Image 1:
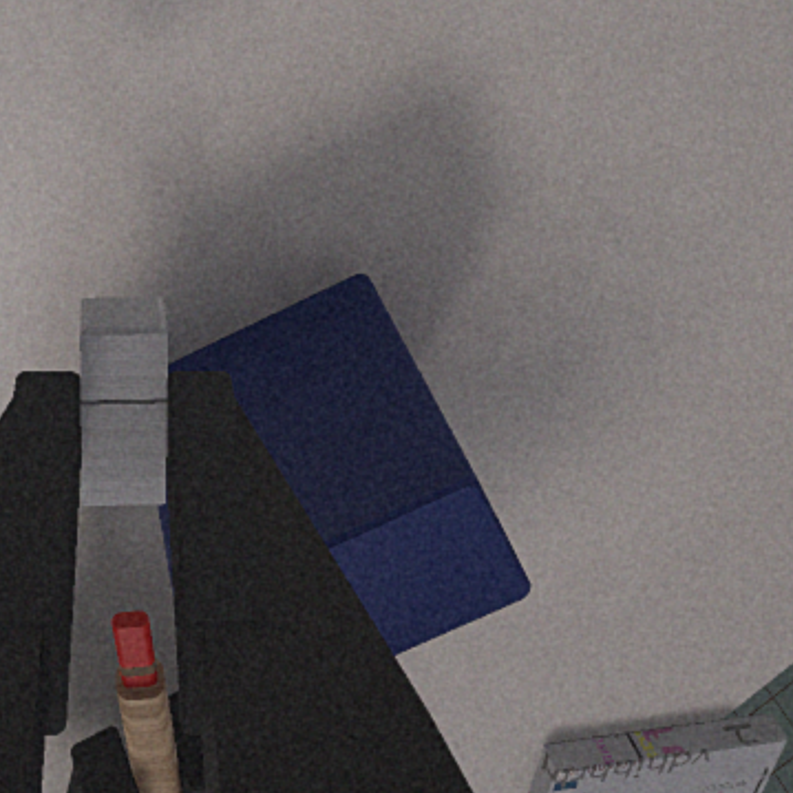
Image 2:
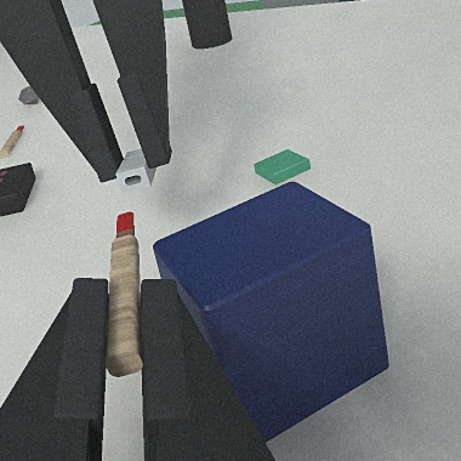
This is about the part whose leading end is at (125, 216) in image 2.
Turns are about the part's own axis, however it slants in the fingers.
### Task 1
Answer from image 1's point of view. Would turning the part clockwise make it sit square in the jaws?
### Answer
no
